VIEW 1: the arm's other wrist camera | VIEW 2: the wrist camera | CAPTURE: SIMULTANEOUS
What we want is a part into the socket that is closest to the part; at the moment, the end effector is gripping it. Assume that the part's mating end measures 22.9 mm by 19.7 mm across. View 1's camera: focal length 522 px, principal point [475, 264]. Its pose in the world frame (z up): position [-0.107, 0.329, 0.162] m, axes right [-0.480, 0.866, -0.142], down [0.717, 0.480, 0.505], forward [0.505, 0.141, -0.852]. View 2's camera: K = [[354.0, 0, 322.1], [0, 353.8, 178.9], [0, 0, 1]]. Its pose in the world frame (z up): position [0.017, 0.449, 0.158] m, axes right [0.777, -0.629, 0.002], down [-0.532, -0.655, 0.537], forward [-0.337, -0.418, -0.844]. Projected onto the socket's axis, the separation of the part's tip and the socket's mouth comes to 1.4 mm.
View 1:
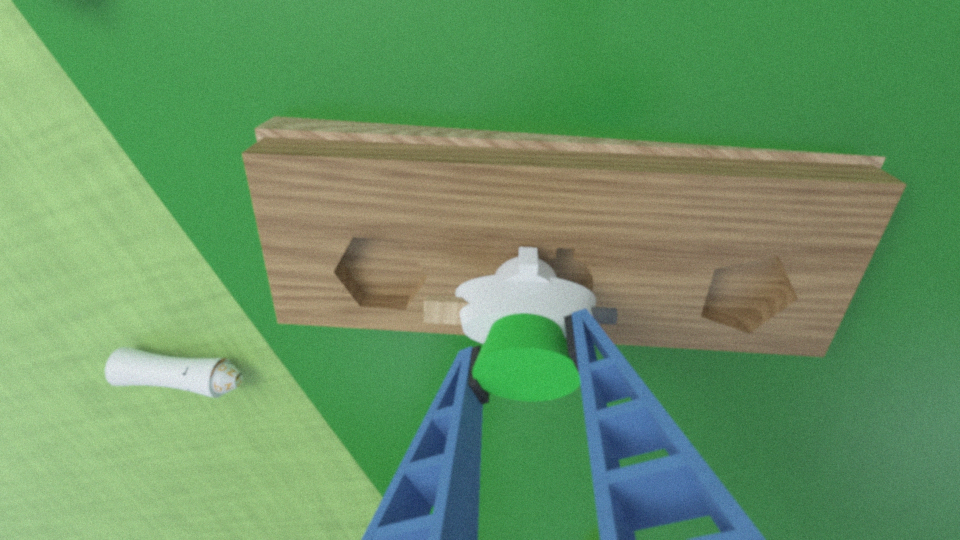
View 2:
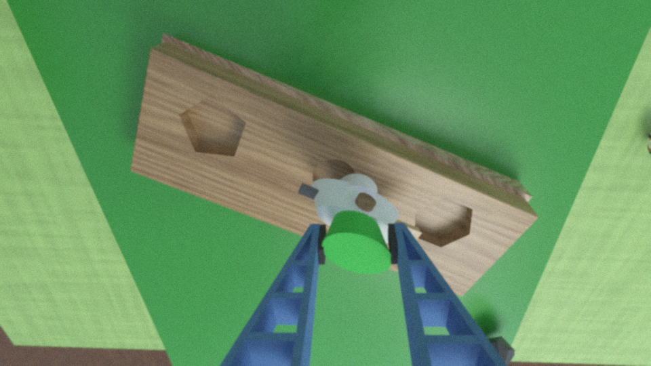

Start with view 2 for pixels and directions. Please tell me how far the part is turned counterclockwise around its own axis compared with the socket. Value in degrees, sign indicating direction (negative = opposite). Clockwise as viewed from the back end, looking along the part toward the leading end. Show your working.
Across its leading end, its midline runs from [337, 183] to [373, 198]
Matched to the socket, that would run from [337, 183] to [373, 198]
So it's rolled about 0°
Answer: 0

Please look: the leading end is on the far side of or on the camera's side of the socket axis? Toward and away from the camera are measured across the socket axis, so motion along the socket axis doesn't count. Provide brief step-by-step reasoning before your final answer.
View 2: leading end at [355, 191], socket at [334, 178]
View 1: leading end at [524, 282], socket at [561, 285]
Let g be the gap along the axis, d the offset away from view 2's camera, and s the offset to the right in view 2
s ≈ 10.0 mm
In view 2 it looks 5.0 mm out along the axis: 0.51 g + 0.86 d - 0.05 s = 5.0
In view 1 it looks -2.1 mm out along the axis: 0.55 g - 0.82 d + 0.17 s = -2.1
Solving: g = 1.4 mm, d = 5.6 mm
Answer: far side
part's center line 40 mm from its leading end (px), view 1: [527, 371]
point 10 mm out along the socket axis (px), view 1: [563, 303]
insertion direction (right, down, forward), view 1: [0.07, -0.51, 0.86]
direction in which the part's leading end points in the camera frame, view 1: [0.07, -0.51, 0.86]
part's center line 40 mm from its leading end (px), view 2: [357, 251]
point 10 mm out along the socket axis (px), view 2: [333, 190]
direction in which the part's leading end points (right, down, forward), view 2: [0.07, -0.51, 0.86]
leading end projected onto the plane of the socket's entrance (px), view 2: [355, 189]
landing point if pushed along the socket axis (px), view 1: [524, 280]
